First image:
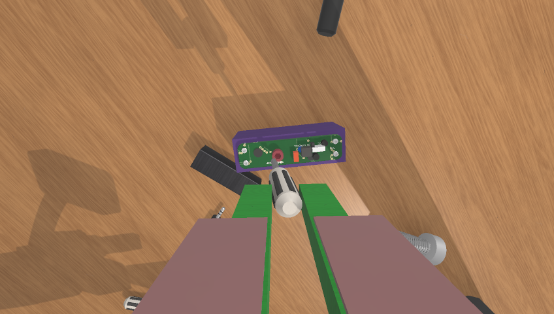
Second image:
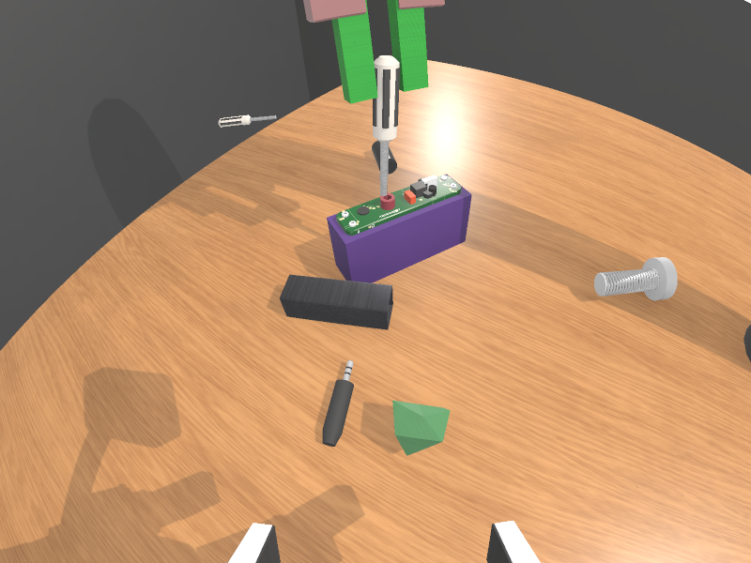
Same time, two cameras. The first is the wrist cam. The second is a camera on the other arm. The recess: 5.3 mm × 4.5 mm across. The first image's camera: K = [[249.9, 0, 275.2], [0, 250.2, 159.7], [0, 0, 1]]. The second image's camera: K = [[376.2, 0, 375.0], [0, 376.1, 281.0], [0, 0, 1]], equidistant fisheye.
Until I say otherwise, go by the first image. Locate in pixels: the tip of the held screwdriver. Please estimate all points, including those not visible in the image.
(273, 160)
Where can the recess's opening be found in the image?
(277, 156)
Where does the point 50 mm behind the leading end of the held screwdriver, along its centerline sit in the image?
(281, 183)
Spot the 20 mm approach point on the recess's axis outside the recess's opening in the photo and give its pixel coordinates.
(278, 163)
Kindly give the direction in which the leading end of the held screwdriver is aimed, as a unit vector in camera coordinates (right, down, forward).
[-0.10, -0.26, 0.96]
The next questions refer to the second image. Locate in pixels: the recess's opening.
(387, 197)
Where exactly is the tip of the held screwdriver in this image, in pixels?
(383, 194)
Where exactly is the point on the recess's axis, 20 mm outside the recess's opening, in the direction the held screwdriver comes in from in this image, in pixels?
(386, 169)
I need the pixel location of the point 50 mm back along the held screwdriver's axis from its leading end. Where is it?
(385, 115)
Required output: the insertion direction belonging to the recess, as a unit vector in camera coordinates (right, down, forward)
[0.06, 0.65, 0.76]
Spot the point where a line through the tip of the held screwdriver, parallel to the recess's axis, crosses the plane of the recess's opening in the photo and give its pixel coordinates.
(383, 201)
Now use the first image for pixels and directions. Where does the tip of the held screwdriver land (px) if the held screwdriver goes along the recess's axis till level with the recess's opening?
(273, 159)
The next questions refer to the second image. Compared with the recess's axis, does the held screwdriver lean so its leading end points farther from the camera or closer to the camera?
closer
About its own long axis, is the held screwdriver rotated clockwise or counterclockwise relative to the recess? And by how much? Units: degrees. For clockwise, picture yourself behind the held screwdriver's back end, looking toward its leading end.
Hard to tell from this view: somewhere between 13° clockwise and 28° counterclockwise. I'd look again from closer, or from another side.
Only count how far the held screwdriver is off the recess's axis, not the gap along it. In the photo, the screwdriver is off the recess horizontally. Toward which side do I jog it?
The right side
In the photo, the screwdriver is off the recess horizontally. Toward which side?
The left side
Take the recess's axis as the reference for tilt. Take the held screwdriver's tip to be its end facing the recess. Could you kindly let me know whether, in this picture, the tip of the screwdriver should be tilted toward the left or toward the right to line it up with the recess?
The tip should be tilted toward the right.
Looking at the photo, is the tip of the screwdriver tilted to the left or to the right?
To the left.
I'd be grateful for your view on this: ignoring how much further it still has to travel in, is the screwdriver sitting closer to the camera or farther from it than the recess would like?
closer
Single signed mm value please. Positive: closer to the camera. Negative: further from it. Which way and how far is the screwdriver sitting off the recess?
3.5
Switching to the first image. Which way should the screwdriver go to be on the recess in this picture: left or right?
right
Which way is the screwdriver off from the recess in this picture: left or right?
left
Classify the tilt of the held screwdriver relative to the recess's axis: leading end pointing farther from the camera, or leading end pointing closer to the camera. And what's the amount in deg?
0°
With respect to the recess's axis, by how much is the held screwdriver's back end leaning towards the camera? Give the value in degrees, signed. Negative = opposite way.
0
